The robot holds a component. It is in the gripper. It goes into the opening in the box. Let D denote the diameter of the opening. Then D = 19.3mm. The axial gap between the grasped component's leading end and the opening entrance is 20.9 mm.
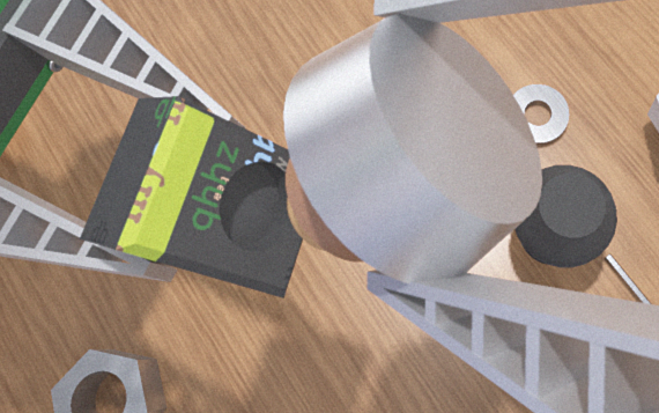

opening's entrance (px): (259, 206)
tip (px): (320, 214)
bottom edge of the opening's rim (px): (252, 251)
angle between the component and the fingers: 30°
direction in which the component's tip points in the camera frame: [-0.68, 0.49, 0.55]
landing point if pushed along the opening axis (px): (260, 205)

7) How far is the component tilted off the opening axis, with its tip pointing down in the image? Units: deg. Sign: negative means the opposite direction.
+30

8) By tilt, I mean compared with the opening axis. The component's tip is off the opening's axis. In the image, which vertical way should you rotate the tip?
Up

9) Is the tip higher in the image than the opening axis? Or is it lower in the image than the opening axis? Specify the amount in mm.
0.1 mm higher
